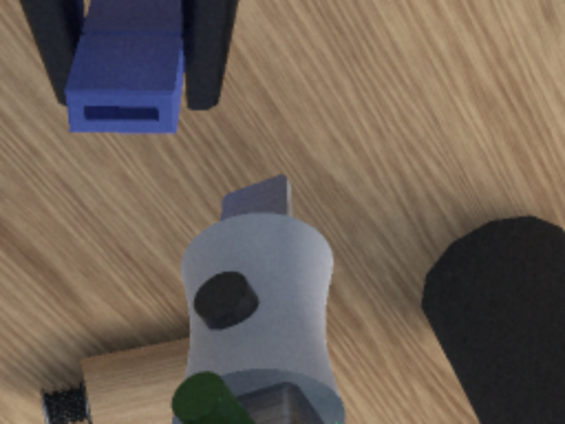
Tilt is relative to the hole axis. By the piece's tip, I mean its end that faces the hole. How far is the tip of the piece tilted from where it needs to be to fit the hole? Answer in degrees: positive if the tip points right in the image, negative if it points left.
-2°
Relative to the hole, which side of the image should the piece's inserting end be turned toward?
Right
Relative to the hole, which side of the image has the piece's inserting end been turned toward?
Left
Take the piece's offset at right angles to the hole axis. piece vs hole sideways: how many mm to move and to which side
16 mm, left
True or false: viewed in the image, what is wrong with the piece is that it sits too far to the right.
True
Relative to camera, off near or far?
Far
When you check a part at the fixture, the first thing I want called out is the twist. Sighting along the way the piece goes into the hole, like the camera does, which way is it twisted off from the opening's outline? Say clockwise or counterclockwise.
counterclockwise
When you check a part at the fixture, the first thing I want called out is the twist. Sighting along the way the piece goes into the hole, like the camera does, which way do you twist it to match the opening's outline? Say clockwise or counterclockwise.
clockwise
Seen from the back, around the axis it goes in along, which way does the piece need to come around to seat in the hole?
Clockwise
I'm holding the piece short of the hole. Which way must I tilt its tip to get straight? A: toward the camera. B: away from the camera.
B
